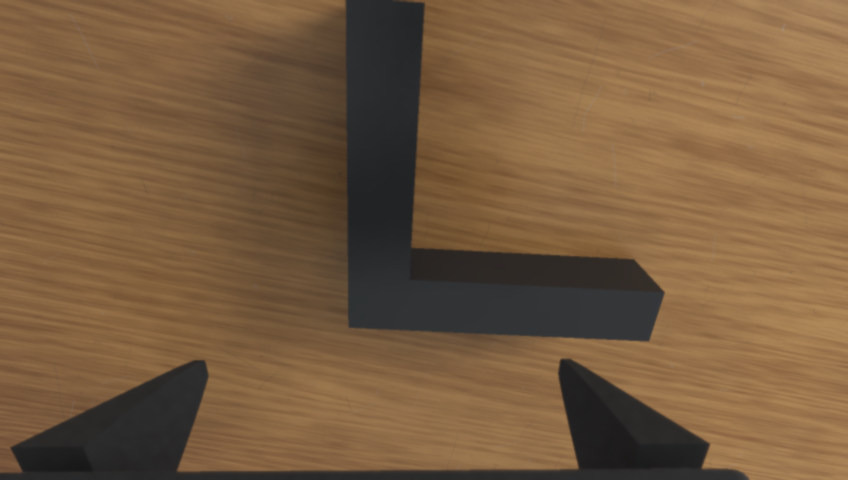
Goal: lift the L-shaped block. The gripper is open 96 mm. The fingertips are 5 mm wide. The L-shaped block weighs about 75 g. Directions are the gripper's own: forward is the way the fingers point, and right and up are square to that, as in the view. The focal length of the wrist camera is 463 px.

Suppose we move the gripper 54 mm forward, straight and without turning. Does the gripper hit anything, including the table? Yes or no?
Yes

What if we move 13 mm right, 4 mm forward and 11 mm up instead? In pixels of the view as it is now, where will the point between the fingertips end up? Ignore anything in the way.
(430, 324)

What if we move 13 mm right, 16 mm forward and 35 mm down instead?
(430, 418)
